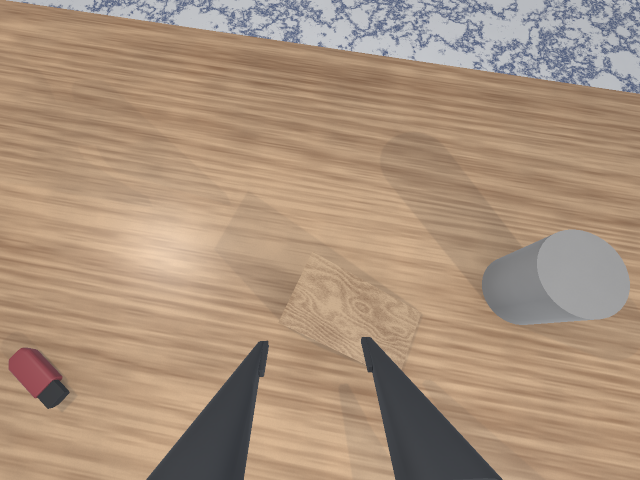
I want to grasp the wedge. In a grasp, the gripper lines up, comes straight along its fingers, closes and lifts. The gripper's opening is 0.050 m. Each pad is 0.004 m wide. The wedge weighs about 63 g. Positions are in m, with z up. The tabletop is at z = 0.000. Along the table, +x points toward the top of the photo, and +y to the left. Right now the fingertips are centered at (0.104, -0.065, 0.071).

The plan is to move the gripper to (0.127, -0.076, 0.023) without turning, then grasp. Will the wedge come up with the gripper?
No

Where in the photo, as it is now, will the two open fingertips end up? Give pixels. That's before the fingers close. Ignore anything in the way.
(296, 308) and (366, 305)
